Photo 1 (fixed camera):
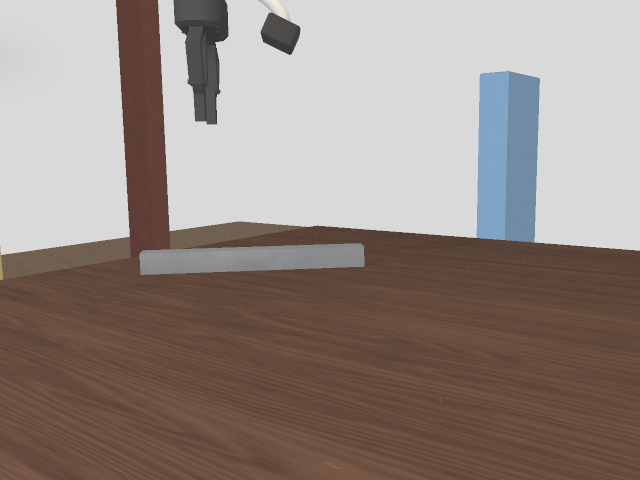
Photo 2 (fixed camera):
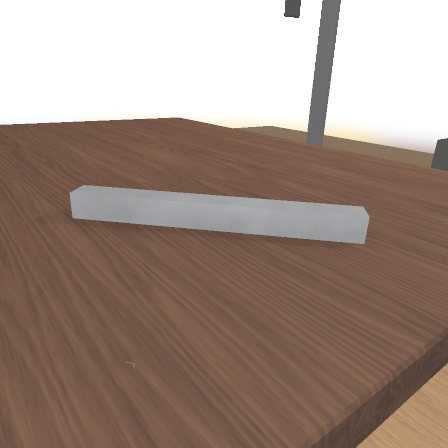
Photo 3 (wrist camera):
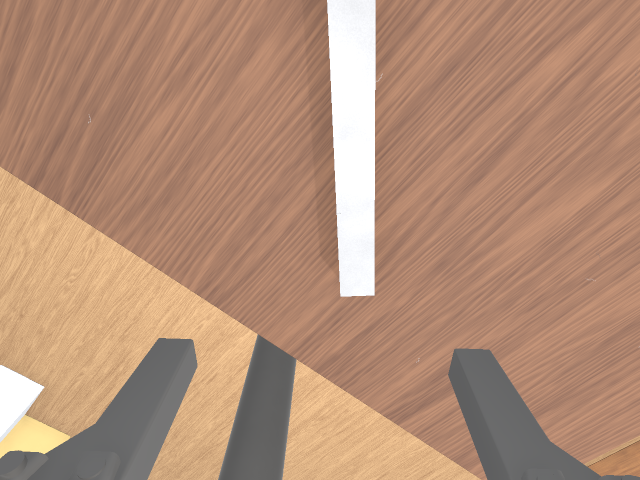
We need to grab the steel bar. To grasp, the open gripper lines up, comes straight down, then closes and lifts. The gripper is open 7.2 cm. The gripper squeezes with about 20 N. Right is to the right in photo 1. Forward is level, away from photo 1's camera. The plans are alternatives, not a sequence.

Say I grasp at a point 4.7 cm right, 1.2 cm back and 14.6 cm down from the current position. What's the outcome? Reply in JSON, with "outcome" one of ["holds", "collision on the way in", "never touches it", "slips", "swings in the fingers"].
{"outcome": "holds"}

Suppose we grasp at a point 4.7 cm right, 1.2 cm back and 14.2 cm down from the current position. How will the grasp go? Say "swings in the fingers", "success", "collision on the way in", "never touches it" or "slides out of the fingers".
success

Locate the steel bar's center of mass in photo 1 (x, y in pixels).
[254, 258]

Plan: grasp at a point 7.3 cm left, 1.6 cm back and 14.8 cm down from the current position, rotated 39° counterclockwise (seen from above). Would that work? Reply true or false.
false

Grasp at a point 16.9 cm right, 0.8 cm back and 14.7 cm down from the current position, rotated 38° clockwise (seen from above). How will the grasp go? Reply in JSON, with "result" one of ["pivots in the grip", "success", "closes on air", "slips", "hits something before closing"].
{"result": "slips"}

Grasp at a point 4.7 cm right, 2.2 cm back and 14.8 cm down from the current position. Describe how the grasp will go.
It's held firmly, and lifts cleanly.

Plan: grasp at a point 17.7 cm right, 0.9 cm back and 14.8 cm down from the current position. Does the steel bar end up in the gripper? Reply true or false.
false

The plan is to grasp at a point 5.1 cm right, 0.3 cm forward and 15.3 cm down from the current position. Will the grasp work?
Yes.

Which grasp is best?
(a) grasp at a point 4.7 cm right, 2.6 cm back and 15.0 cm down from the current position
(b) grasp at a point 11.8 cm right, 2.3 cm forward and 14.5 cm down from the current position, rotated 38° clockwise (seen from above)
(a)

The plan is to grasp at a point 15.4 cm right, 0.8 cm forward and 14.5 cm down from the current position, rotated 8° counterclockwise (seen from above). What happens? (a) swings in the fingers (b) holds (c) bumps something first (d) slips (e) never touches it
a

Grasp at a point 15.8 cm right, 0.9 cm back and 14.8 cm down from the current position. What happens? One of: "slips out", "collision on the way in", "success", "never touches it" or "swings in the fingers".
swings in the fingers

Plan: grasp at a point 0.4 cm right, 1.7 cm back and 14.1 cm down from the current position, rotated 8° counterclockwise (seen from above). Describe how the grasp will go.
It swings in the fingers, since they grip too far from its center of mass.
